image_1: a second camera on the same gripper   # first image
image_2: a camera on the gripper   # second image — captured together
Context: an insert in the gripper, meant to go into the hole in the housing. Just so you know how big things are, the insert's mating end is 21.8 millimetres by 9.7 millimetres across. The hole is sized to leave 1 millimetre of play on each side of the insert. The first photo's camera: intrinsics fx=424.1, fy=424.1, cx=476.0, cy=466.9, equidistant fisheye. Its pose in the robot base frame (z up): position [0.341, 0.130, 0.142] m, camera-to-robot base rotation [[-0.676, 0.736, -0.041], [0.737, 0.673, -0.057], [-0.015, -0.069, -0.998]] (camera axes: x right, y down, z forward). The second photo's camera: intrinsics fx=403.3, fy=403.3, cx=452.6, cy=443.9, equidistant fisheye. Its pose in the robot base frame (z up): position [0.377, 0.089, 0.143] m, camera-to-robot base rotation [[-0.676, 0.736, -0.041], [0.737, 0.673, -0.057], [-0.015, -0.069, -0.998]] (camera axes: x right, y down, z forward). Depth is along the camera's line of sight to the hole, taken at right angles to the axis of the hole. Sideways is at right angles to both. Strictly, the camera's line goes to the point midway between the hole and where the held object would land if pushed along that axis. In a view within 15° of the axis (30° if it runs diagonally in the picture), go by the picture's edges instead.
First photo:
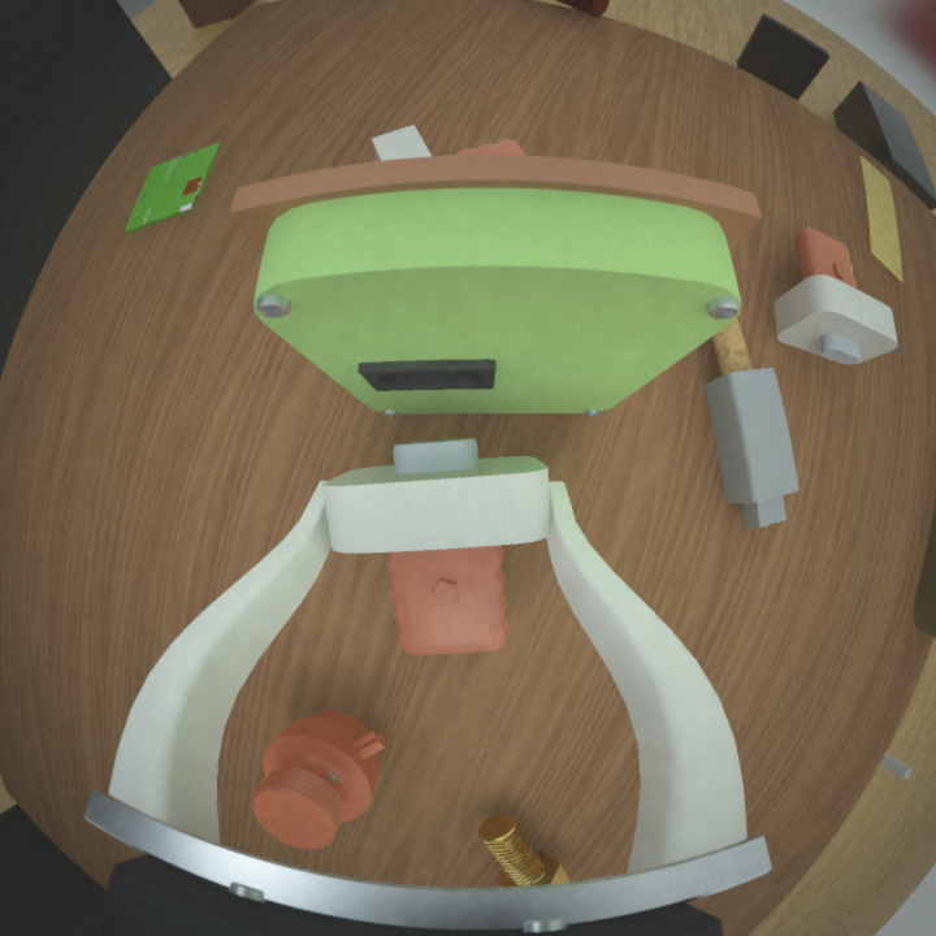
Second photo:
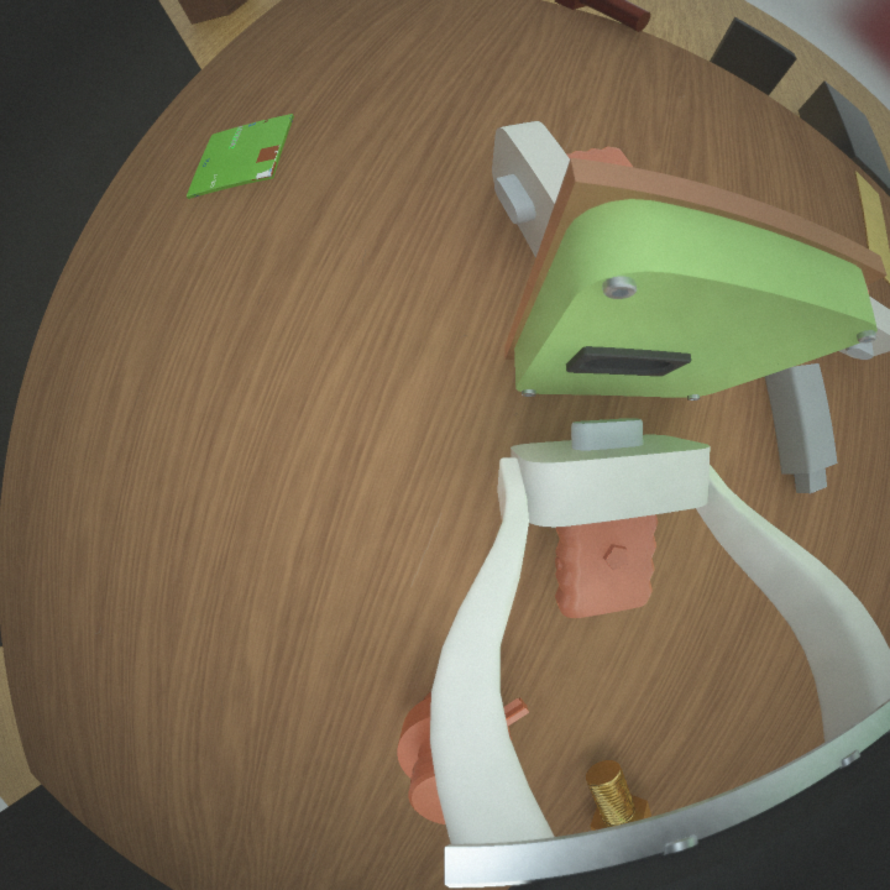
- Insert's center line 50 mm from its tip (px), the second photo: [605, 581]

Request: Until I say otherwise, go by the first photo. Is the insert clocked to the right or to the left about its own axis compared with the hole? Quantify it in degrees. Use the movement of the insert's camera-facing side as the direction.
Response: Right, 1°

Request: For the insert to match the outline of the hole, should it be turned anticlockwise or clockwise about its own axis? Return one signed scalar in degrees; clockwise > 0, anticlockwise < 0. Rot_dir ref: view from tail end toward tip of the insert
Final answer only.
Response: -1
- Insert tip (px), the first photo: [434, 441]
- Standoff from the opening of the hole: 12 mm
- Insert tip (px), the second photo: [607, 420]
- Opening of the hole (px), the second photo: [628, 367]

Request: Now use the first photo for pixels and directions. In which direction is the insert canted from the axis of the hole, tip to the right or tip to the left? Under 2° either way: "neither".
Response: Left

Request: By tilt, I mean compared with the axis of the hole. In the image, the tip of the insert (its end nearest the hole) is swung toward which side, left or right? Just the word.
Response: left

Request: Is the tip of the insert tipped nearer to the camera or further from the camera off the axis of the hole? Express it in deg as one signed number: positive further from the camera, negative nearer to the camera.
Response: -11

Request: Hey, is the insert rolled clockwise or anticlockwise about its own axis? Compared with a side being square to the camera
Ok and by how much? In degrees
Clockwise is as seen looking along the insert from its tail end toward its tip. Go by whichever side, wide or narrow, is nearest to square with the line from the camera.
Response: Anticlockwise, 6°
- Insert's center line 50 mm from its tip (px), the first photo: [451, 618]

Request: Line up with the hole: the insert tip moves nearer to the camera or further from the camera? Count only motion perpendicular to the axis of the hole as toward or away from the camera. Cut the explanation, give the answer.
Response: Nearer

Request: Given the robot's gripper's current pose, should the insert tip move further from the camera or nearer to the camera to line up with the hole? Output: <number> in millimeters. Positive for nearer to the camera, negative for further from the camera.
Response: +16
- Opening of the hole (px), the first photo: [429, 380]
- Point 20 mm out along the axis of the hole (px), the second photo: [633, 446]
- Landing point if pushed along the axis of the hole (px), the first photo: [434, 397]
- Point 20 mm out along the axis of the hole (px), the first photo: [428, 469]
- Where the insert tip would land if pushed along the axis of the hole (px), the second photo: [605, 380]

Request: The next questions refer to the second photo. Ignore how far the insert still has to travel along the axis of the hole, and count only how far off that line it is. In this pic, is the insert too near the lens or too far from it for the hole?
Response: Too far
